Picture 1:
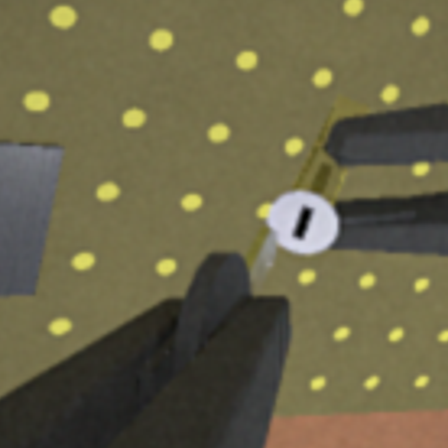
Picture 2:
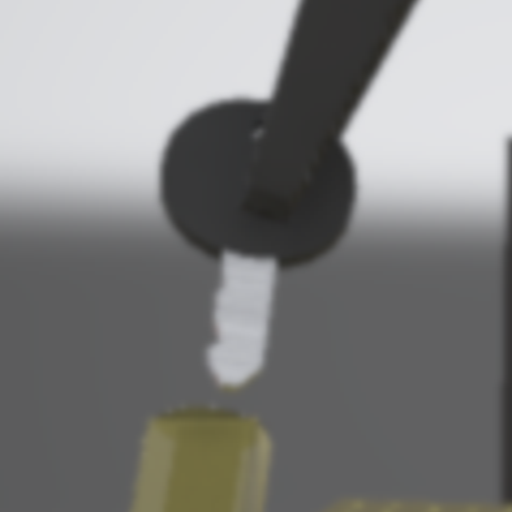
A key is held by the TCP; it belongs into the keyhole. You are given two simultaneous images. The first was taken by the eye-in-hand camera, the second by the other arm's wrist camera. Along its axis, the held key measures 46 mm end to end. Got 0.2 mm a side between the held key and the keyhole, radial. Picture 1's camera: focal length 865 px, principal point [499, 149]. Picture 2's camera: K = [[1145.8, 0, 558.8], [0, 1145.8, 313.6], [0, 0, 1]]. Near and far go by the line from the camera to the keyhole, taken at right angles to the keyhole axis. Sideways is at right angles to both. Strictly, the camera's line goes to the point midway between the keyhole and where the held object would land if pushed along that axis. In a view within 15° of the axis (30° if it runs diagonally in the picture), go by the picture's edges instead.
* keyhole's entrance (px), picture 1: [303, 222]
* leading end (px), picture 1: [271, 236]
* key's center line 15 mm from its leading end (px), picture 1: [249, 282]
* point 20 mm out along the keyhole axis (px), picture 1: [277, 281]
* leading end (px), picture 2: [229, 387]
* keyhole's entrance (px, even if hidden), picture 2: [211, 429]
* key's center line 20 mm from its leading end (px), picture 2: [249, 254]
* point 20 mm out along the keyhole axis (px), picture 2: [234, 287]
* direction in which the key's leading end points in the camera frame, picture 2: [0.00, 0.87, -0.50]
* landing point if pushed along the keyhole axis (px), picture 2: [220, 443]
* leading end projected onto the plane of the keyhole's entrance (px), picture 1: [281, 215]
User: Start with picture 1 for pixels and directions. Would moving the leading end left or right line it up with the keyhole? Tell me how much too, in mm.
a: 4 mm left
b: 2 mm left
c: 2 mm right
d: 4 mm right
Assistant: d
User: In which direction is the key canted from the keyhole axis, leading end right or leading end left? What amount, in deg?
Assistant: 0.0°
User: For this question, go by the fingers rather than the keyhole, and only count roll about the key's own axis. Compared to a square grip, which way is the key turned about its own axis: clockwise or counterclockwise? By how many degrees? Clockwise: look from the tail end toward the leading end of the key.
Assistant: clockwise, 3.5°
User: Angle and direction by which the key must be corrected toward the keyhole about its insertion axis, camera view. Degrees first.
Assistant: 18.9° clockwise
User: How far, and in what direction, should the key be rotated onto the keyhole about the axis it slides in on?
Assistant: 18.9 degrees clockwise
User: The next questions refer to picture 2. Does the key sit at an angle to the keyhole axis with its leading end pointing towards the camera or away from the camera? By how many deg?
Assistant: 0.0°
